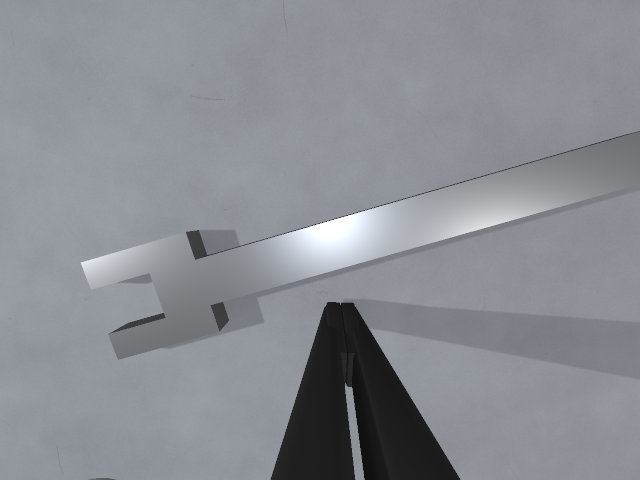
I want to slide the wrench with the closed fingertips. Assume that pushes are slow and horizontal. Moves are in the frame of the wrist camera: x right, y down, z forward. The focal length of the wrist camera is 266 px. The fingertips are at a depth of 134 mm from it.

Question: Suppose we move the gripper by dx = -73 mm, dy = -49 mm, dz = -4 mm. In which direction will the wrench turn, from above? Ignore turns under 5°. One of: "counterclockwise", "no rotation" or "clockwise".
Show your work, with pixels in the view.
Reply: The push goes from (339, 314) to (189, 216).
In the view, it goes mostly left.
The center of mass is at (347, 239).
The push's line passes below the center of mass.
Pushing left, below the center of mass, turns it clockwise.
Answer: clockwise
